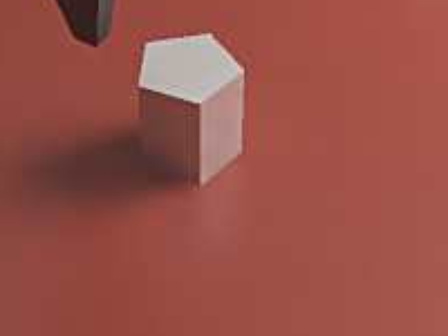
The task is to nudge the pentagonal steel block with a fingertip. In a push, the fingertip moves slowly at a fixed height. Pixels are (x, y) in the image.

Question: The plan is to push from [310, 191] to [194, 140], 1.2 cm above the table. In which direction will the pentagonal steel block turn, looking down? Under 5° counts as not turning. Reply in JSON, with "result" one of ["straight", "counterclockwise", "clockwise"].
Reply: {"result": "clockwise"}
